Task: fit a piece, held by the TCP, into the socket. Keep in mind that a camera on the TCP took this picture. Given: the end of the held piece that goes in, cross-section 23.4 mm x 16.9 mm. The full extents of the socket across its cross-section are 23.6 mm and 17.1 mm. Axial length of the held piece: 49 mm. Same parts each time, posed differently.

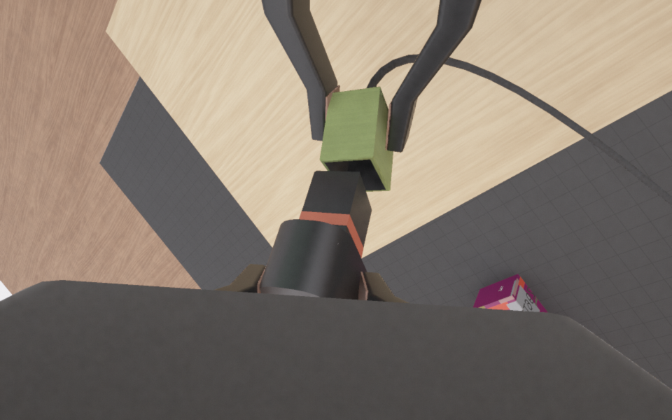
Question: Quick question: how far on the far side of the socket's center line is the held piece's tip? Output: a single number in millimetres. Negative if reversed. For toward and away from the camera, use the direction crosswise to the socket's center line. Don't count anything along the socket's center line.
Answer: 1
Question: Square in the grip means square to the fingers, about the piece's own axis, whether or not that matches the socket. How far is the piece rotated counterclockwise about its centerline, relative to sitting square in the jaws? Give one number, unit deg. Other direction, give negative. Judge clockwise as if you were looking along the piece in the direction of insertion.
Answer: 19.1
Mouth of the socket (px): [356, 176]
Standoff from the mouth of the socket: 5 mm

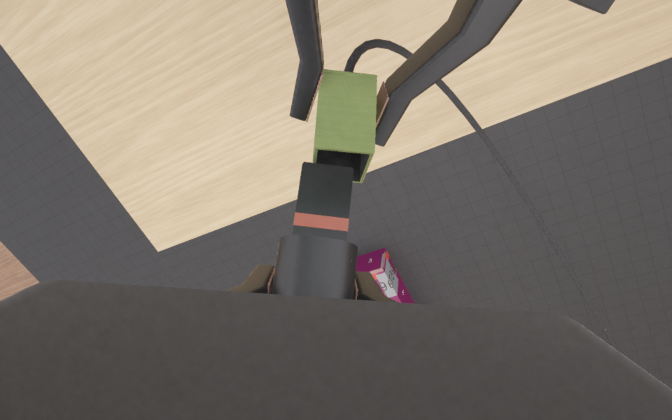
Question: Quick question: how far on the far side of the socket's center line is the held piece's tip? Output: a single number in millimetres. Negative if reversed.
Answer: 2
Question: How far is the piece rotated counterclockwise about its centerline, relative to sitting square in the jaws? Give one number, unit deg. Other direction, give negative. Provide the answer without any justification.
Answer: 0.0
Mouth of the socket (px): [340, 166]
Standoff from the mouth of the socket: 3 mm
